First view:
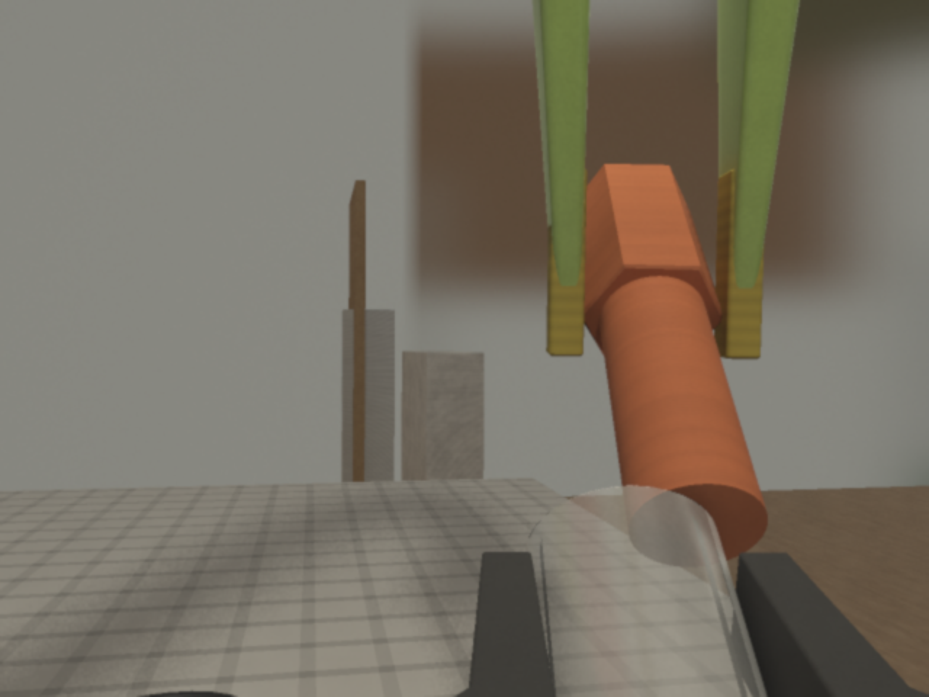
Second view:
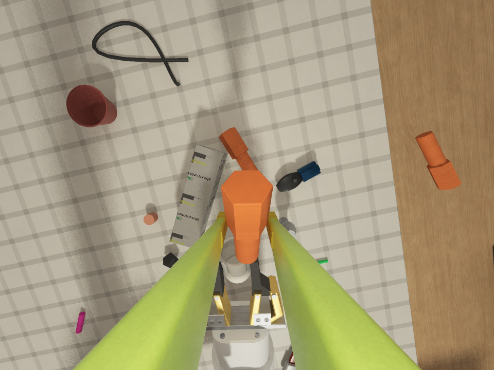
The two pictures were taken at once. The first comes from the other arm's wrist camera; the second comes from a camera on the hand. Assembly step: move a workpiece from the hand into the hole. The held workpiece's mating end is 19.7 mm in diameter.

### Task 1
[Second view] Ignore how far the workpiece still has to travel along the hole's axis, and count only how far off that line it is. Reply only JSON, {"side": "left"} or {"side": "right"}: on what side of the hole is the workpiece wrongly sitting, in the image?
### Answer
{"side": "right"}
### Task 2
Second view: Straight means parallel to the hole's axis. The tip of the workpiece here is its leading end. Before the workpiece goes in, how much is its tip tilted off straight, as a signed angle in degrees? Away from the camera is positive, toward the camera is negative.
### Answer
+2°
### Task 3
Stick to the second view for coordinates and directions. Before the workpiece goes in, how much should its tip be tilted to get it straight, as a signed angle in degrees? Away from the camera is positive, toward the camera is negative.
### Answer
-2°
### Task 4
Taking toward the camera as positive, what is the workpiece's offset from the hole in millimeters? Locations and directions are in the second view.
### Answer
4.1 mm
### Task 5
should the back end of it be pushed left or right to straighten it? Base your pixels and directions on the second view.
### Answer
left
